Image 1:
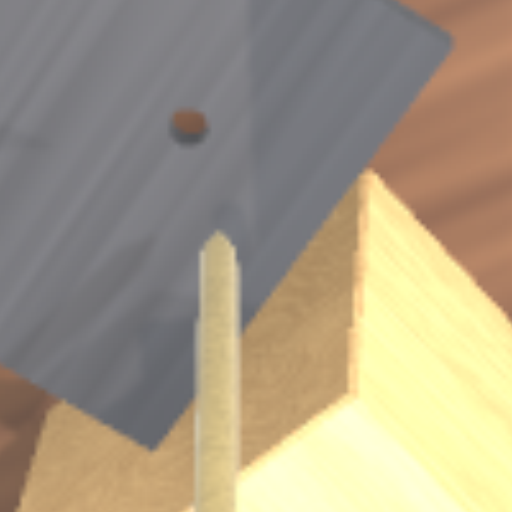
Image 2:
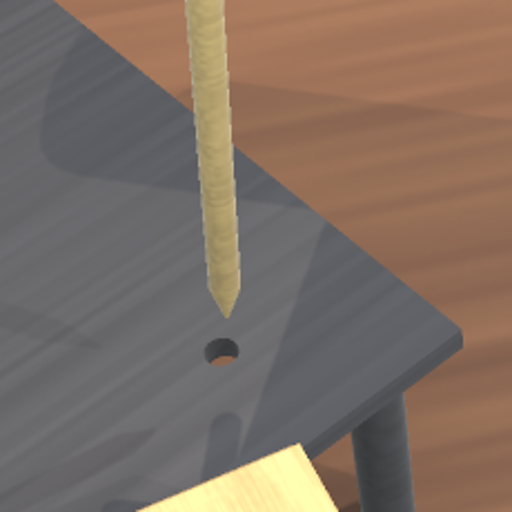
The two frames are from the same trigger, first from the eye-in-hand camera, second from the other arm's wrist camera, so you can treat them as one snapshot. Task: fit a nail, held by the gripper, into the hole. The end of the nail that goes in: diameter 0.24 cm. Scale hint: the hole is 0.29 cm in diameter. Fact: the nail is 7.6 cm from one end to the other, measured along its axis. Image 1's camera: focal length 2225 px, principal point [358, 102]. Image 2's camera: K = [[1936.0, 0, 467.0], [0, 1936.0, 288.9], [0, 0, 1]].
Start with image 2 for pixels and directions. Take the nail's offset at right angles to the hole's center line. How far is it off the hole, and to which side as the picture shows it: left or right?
1.0 mm to the right
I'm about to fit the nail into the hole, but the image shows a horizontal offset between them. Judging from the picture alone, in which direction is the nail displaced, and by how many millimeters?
Right, 1.0 mm.
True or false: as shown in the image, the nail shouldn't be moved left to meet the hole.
False
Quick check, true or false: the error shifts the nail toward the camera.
True
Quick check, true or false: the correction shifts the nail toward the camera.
False
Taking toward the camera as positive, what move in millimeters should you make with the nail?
-4.5 mm
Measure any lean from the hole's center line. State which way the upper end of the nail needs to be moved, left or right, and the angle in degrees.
Left, 4 degrees
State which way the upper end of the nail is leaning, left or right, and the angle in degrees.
Right, 4 degrees
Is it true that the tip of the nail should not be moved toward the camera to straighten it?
No
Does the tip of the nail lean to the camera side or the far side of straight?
It leans to the far side, by 2°.
